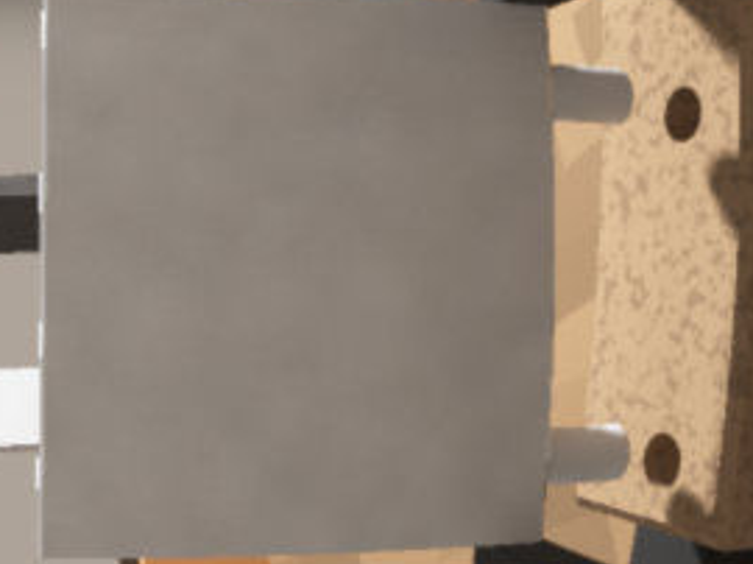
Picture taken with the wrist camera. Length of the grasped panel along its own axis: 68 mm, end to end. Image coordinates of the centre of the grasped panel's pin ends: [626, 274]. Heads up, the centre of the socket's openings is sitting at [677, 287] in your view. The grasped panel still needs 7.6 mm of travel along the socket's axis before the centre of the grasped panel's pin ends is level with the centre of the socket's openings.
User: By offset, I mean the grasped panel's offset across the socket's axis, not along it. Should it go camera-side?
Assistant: Yes.

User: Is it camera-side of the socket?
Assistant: No.

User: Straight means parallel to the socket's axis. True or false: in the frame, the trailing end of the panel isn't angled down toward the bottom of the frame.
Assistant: False

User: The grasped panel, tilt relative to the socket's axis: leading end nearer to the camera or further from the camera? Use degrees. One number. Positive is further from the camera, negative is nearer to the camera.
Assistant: -10

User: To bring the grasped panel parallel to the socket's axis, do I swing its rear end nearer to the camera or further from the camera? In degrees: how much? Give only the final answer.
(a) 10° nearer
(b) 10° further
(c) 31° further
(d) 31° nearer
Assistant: a
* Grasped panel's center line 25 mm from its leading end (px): [434, 273]
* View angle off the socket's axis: 46°
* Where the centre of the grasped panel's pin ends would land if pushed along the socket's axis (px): [670, 279]
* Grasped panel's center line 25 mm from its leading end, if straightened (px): [453, 258]
